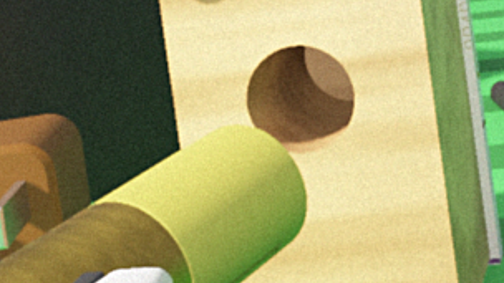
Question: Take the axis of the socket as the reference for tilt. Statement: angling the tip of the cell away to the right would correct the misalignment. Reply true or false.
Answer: false

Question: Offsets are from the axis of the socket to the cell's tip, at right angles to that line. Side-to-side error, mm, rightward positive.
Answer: 4.0 mm

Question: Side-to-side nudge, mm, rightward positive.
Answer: -4.0 mm

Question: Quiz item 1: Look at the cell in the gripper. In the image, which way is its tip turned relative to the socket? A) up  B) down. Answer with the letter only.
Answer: A

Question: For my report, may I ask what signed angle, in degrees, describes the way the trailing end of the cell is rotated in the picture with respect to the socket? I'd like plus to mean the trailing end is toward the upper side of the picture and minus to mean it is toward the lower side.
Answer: -9°

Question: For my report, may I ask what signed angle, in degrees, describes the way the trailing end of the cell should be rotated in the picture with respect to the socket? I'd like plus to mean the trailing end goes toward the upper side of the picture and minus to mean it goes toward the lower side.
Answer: +9°

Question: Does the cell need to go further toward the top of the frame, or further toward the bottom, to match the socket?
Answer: Further toward the top
